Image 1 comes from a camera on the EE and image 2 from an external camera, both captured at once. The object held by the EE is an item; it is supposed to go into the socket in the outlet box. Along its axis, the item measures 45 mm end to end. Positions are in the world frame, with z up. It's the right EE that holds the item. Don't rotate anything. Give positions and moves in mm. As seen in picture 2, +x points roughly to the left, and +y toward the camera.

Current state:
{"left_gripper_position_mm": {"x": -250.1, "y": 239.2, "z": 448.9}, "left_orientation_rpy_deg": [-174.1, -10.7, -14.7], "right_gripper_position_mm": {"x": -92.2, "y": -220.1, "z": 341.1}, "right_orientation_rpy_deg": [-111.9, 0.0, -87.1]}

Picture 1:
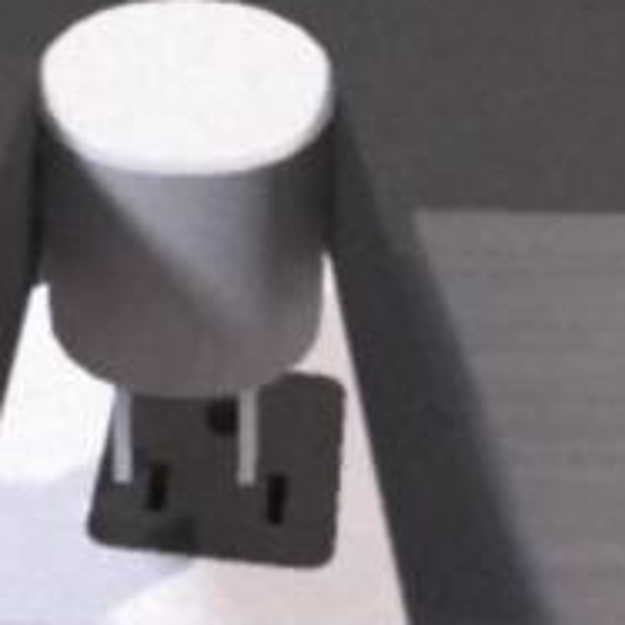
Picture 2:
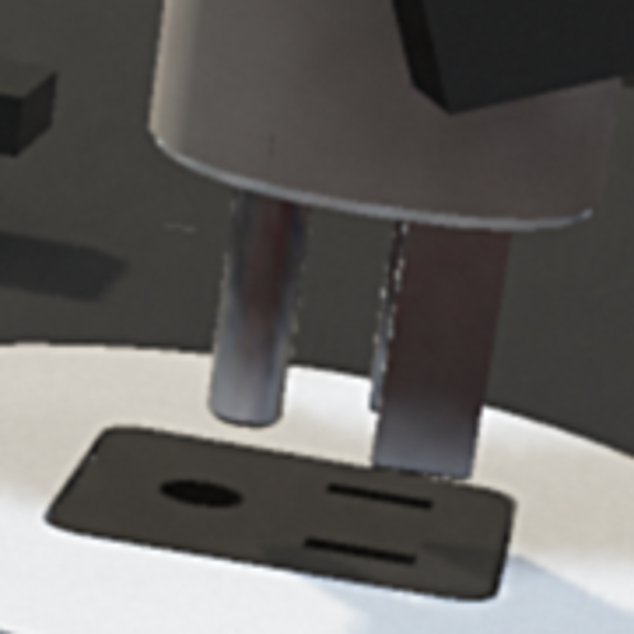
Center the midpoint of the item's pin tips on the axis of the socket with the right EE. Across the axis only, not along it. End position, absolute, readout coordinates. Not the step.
{"x": -90.0, "y": -223.9, "z": 341.1}
